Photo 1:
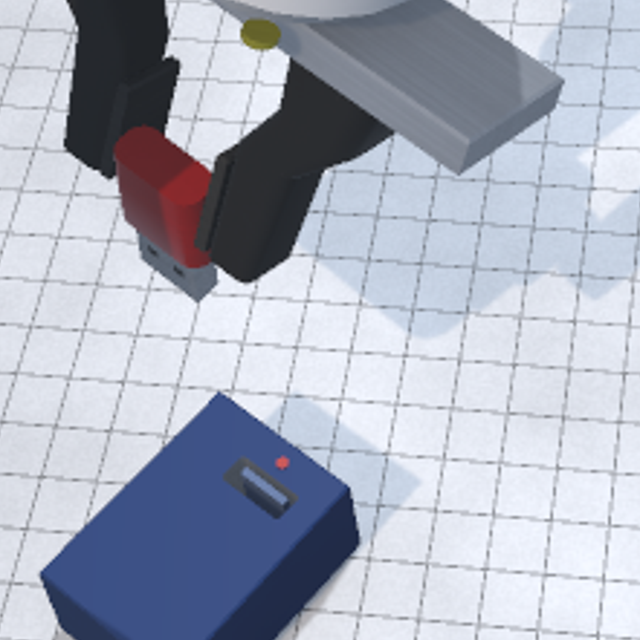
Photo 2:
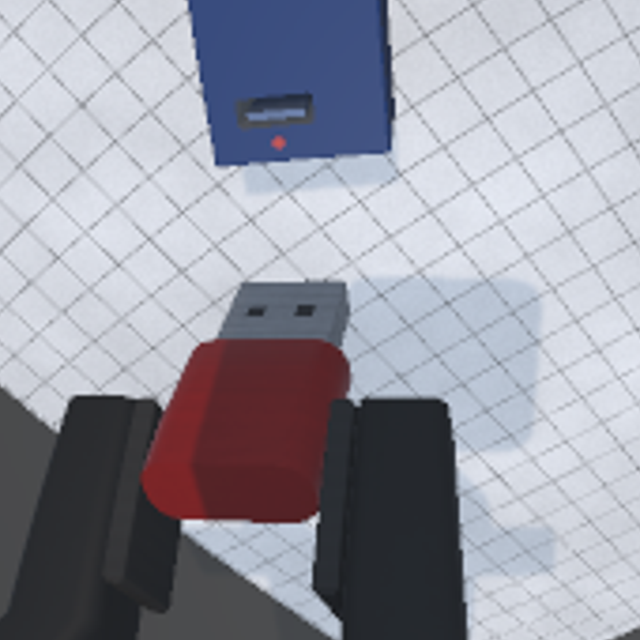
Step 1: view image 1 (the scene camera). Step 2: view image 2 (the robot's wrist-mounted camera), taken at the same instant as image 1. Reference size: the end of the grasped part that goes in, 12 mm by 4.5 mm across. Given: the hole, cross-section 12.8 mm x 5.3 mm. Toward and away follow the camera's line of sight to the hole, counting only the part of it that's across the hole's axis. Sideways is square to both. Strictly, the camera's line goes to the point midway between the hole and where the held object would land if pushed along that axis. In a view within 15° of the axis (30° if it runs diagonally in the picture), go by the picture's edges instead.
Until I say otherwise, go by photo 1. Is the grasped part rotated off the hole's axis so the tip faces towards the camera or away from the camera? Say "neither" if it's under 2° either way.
away
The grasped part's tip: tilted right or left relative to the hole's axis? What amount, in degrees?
3° left
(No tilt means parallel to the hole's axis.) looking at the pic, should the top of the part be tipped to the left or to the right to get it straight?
left
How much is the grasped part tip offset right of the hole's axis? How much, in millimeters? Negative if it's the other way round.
-3.7
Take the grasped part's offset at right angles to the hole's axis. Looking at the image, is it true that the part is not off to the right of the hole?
Yes
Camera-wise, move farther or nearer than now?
Nearer
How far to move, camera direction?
9.5 mm toward the camera.
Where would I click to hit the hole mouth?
(260, 487)
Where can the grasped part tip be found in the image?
(179, 271)
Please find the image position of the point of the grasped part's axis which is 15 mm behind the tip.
(171, 218)
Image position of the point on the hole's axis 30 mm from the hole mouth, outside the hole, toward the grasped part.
(236, 391)
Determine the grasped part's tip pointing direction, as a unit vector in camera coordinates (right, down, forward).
[-0.05, 0.65, 0.76]
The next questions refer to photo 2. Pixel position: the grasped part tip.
(295, 297)
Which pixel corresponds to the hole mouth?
(274, 111)
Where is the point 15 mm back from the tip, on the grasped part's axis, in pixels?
(263, 386)
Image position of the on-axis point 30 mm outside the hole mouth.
(239, 197)
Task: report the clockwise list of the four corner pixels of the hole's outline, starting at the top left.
(233, 100), (311, 92), (315, 122), (238, 130)
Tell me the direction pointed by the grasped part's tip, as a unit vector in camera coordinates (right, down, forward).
[0.00, -0.64, 0.77]
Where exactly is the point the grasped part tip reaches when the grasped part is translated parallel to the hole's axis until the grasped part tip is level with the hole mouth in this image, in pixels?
(336, 118)
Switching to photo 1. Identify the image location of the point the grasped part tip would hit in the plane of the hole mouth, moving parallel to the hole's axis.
(225, 445)
